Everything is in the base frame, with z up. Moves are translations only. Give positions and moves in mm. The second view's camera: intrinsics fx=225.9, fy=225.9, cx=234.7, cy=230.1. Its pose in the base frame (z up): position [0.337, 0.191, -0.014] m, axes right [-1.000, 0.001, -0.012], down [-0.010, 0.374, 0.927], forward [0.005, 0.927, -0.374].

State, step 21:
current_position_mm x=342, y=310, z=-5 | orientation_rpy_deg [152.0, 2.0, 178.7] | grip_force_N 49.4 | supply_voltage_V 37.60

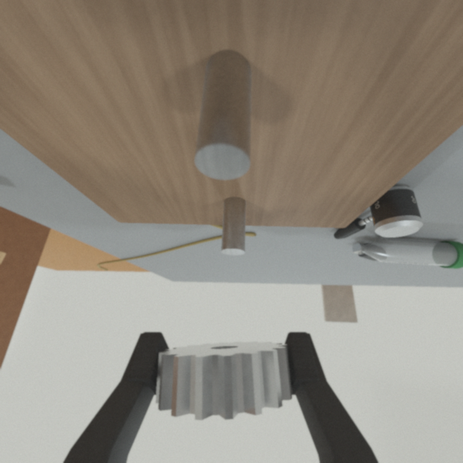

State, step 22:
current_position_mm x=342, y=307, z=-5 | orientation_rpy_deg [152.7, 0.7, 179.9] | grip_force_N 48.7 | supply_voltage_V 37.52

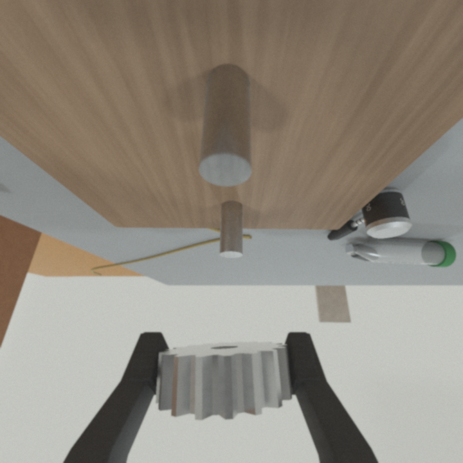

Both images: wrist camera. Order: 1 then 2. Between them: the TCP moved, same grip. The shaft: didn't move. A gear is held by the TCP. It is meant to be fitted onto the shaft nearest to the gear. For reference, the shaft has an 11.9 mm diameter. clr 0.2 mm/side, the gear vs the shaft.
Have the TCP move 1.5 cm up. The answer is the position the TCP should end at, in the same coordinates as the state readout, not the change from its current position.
x=342, y=307, z=10
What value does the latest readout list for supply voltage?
37.52 V
